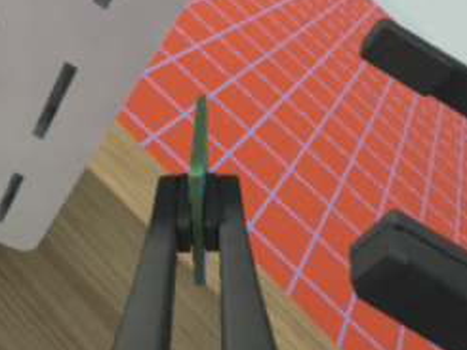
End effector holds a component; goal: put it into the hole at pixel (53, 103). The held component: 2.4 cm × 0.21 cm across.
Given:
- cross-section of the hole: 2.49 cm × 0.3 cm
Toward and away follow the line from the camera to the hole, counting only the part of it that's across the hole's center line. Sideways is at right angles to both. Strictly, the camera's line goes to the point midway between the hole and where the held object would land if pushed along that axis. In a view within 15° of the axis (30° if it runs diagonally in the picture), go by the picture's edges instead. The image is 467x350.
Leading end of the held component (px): (203, 144)
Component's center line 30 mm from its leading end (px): (198, 228)
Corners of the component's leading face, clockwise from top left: (197, 94), (207, 94), (209, 188), (200, 188)
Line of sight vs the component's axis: 29°
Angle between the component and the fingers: 5°
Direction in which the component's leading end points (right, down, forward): [0.03, -0.54, 0.84]
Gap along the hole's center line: 0.33 cm
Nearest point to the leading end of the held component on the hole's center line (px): (47, 112)
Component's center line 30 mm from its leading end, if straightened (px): (179, 248)
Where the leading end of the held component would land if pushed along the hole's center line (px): (205, 135)
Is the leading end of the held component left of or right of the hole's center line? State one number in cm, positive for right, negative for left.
3.46
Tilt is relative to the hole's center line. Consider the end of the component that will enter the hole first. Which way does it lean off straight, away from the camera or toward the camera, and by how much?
Away from the camera, 12°
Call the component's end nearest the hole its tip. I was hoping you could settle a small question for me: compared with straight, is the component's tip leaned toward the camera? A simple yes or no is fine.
No
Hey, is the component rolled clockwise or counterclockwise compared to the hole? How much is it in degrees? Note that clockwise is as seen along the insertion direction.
Counterclockwise, 34°
